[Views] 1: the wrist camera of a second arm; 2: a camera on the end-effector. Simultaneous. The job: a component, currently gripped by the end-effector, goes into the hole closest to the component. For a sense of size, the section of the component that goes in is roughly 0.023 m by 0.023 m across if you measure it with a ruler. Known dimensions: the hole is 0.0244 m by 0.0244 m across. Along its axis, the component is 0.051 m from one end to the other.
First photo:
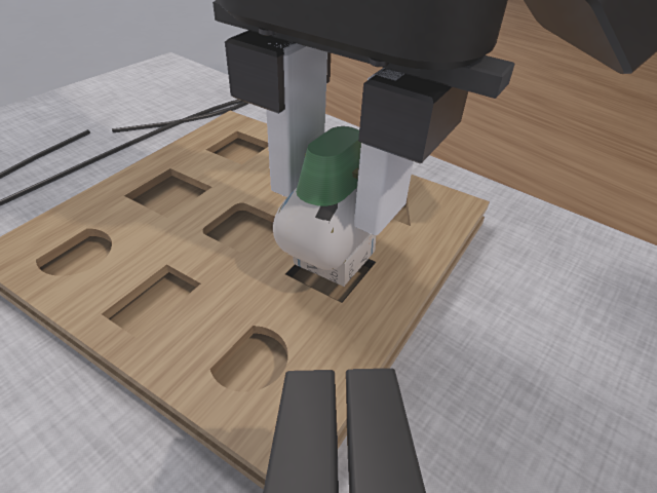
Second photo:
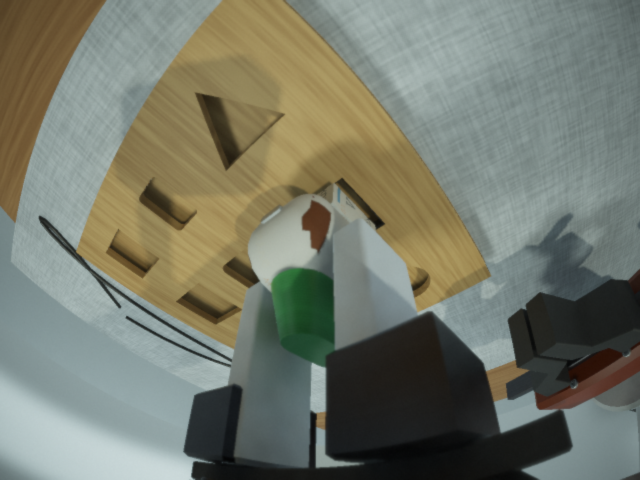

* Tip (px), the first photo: [334, 259]
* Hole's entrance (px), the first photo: [331, 267]
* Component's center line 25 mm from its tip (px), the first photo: [335, 206]
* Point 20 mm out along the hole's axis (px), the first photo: [332, 228]
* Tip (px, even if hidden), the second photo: [329, 219]
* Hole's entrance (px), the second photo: [337, 220]
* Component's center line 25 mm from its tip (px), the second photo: [326, 273]
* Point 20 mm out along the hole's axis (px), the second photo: [337, 260]
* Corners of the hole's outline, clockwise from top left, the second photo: [289, 217], [341, 180], [383, 223], [332, 253]
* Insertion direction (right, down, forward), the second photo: [0.03, -0.67, 0.74]
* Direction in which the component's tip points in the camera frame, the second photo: [0.07, -0.69, 0.72]
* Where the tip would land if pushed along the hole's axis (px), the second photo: [330, 216]
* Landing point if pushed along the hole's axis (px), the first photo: [334, 262]

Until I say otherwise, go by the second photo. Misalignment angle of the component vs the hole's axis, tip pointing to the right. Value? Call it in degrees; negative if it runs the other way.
2

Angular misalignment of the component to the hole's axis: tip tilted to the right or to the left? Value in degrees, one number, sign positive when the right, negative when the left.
2

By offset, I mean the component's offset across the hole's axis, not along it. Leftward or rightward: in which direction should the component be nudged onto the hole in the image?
Rightward

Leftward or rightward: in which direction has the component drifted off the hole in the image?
Leftward

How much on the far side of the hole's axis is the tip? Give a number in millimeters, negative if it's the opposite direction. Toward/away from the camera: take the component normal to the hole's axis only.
-2.2

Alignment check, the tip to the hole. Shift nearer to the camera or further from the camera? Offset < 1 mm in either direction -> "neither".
Further

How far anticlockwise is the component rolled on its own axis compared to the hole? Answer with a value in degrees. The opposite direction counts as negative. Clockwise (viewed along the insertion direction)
0

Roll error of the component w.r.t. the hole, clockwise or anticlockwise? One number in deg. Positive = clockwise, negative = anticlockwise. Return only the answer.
0

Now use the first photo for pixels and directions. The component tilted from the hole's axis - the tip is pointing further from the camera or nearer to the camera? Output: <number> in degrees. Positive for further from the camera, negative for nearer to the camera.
-2

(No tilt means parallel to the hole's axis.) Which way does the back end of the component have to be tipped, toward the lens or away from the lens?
Toward the lens
